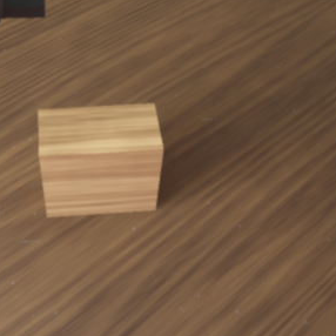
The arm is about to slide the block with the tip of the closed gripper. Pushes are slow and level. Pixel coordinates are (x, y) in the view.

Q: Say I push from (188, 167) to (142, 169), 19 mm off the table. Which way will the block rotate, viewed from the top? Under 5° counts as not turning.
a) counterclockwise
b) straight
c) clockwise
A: b
